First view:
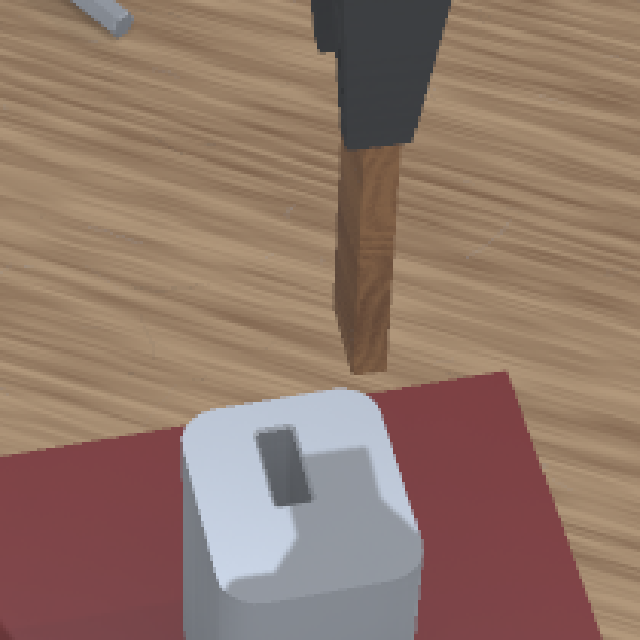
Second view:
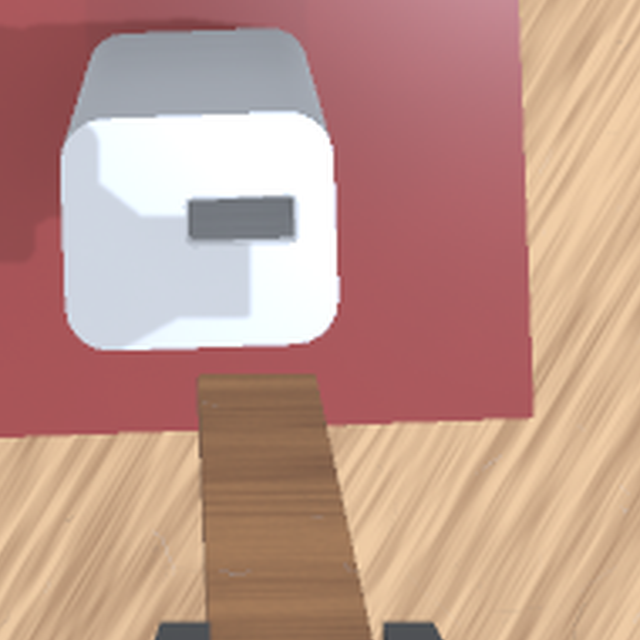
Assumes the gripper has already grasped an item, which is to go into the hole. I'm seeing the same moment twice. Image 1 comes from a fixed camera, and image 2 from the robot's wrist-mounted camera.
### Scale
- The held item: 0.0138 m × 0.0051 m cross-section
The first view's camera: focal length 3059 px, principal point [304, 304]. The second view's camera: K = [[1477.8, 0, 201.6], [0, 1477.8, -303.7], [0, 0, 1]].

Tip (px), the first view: [359, 337]
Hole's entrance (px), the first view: [283, 465]
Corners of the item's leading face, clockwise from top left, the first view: [333, 305], [367, 300], [387, 370], [352, 375]
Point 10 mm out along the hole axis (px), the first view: [285, 424]
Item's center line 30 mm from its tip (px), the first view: [367, 196]
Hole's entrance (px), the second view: [241, 220]
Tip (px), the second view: [256, 396]
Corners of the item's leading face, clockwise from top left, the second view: [197, 374], [316, 373], [316, 417], [197, 418]
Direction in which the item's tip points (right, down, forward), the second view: [-0.02, 0.00, 1.00]
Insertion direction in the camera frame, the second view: [0.00, 0.00, 1.00]
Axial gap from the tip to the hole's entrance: 27 mm
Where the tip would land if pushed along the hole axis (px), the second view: [249, 301]
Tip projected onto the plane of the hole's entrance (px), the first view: [352, 449]
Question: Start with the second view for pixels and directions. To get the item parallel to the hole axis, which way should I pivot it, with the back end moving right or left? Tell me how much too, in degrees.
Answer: Left, 1 deg
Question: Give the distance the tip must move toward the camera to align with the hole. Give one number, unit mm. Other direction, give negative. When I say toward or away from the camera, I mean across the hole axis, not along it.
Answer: 11
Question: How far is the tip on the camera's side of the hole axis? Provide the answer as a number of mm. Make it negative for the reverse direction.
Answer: -11
